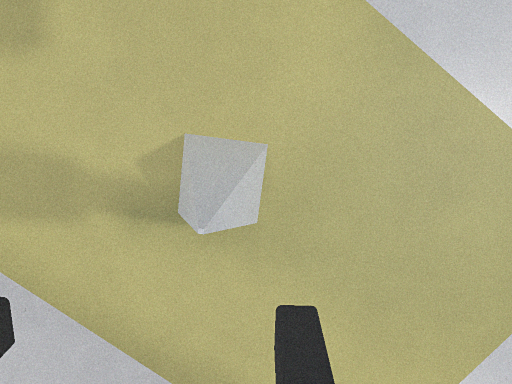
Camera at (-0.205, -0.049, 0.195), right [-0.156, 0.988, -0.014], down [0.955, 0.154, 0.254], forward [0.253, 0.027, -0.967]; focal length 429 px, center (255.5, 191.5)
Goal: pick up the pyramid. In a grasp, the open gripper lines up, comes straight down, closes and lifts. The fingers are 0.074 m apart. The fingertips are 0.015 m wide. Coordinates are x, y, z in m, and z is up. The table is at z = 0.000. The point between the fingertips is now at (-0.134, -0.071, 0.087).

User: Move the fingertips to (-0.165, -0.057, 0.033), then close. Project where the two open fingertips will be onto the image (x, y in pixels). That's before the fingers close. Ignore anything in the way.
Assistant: (127, 179) and (318, 184)

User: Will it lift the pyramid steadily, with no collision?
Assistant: Yes.

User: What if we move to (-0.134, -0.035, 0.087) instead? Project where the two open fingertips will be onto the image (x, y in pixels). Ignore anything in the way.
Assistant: (142, 337) and (400, 345)
